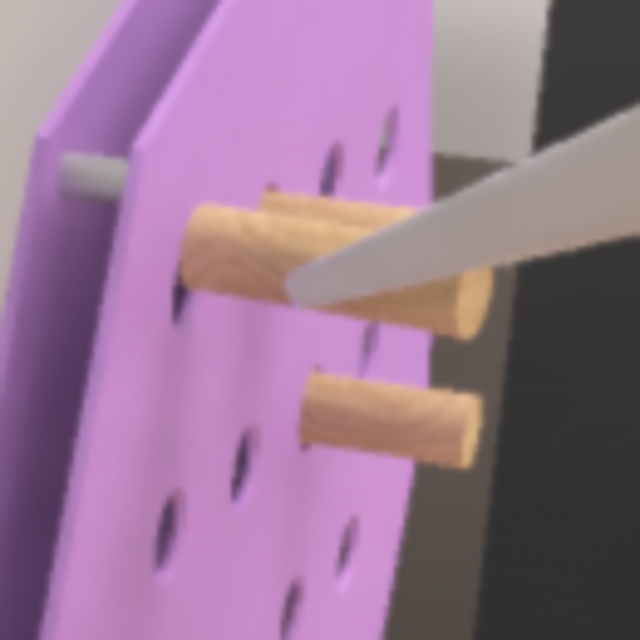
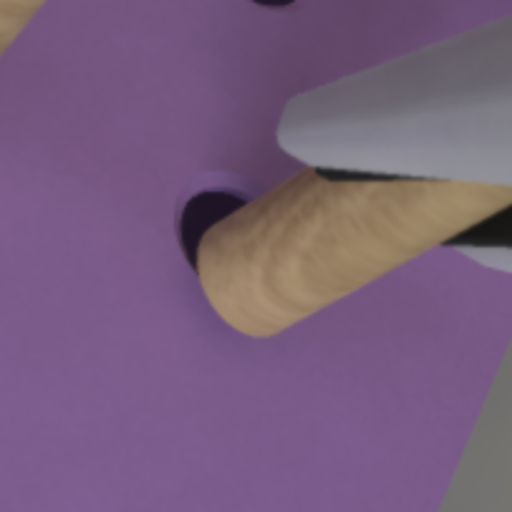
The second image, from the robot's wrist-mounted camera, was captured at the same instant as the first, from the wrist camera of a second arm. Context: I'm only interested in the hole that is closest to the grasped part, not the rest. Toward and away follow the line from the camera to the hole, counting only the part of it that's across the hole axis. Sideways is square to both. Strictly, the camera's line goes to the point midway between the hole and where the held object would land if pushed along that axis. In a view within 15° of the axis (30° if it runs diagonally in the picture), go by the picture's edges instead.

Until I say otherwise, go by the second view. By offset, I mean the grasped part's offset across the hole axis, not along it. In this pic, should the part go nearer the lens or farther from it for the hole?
Farther

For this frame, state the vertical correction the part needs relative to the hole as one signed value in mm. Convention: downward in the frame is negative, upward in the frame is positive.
+2.8 mm

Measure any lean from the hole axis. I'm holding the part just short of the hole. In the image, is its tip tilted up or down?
Up

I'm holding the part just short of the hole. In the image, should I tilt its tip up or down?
Down

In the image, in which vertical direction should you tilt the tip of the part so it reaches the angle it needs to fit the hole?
Down

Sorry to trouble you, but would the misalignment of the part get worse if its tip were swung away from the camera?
No

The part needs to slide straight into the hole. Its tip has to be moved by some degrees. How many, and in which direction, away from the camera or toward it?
5 degrees, away from the camera.
